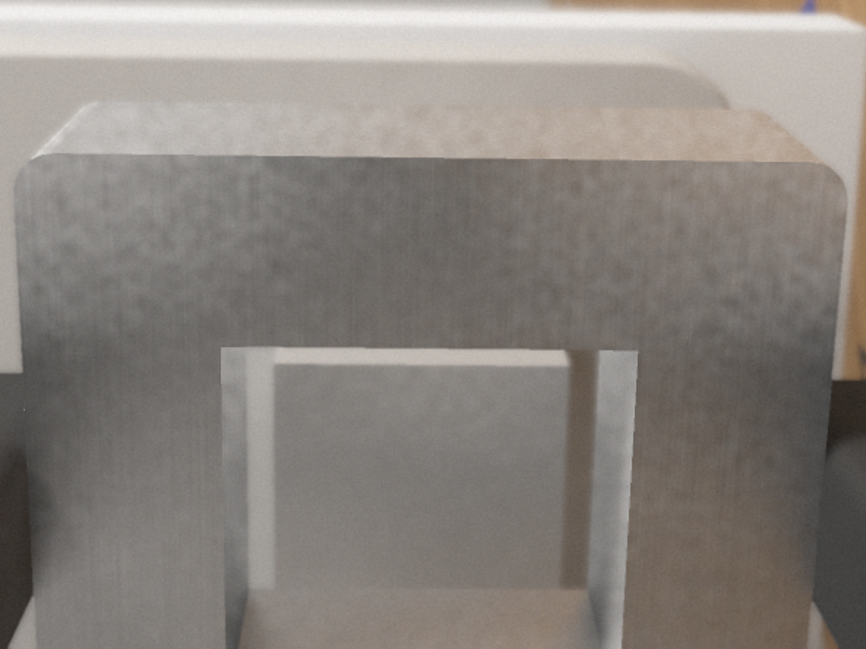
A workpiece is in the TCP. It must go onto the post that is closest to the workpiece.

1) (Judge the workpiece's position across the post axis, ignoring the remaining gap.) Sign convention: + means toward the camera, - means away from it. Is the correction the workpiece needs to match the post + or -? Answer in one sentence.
The correction is -.
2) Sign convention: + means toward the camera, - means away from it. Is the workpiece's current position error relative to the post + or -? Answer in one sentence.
The error is +.
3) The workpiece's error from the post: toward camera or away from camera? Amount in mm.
Toward camera, 13.4 mm.
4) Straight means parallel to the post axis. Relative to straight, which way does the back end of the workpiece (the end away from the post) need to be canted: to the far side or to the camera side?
Camera side
